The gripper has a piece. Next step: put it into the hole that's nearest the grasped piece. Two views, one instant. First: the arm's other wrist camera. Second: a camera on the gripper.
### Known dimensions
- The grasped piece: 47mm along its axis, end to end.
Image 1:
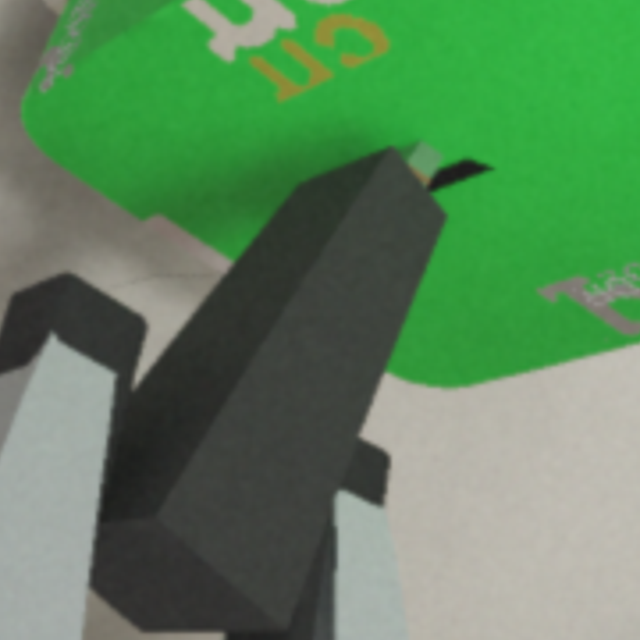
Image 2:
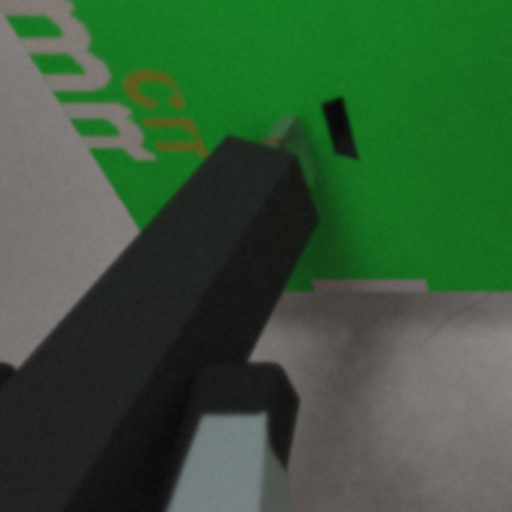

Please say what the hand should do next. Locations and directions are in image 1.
Tilt the piece's tail end 14° to the right and 12° away from the viewer, pivoting on its tip. Shift the piece 4.5 mm to the right and 1.9 mm away from the viewer. Then guide it straight in.
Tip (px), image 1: [395, 161]
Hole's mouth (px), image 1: [441, 178]
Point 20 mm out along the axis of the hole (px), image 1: [409, 371]
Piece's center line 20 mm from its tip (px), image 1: [302, 312]
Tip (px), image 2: [300, 141]
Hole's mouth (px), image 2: [339, 129]
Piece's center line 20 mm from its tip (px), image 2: [200, 290]
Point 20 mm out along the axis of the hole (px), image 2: [307, 286]
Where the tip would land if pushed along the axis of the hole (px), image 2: [301, 138]
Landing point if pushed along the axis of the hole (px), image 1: [396, 157]

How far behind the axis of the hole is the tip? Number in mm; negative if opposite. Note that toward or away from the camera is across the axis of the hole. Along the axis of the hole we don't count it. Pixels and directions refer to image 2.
2.9

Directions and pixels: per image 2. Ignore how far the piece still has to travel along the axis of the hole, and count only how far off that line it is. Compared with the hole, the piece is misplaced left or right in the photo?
Left
